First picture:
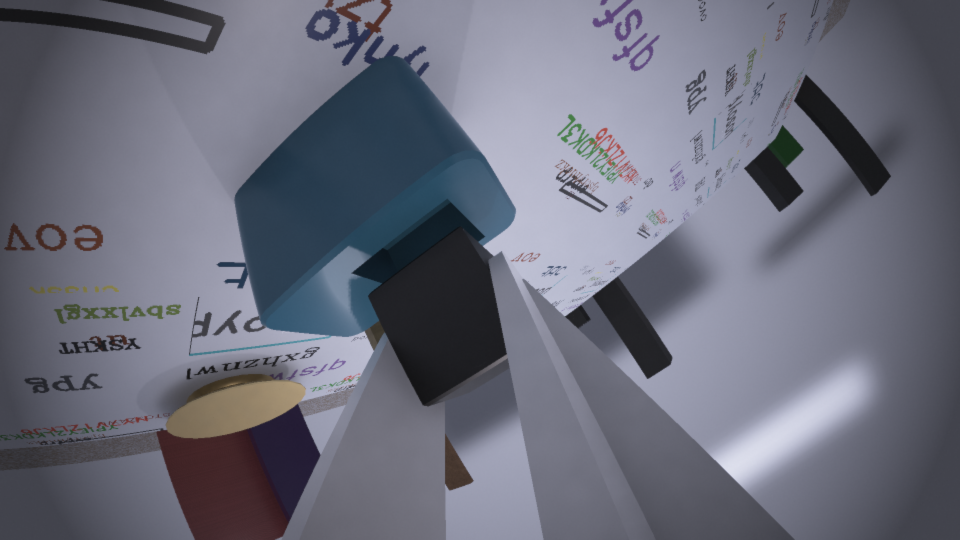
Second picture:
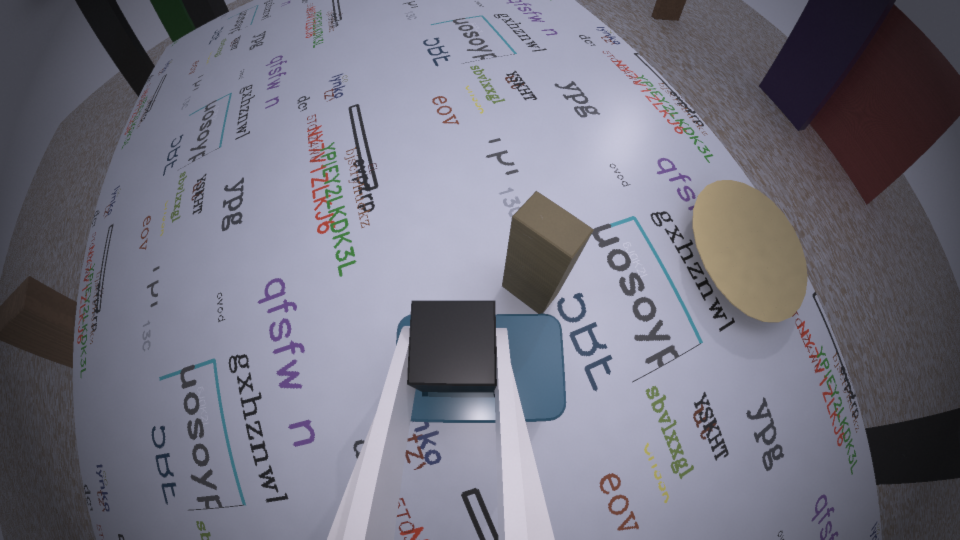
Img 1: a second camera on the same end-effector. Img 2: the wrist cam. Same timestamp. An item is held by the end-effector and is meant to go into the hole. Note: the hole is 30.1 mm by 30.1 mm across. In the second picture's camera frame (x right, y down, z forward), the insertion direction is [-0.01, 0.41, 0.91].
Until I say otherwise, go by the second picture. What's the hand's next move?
It's lined up and straight, so slide it straight in.

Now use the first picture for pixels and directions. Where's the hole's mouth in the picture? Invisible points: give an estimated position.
(424, 252)

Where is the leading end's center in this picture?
(435, 272)

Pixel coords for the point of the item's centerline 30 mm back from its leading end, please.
(493, 370)

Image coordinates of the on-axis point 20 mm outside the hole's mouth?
(459, 314)

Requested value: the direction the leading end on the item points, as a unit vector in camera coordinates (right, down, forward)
[-0.51, -0.80, 0.33]

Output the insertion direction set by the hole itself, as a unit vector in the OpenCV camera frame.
[-0.50, -0.80, 0.33]

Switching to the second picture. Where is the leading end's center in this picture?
(457, 357)

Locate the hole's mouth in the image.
(458, 361)

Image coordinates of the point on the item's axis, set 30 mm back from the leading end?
(452, 342)

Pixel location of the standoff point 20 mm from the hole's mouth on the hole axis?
(455, 352)

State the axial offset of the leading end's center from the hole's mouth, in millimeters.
6.5 mm

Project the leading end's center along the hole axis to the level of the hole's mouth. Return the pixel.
(458, 360)

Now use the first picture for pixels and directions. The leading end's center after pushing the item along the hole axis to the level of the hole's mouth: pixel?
(425, 253)
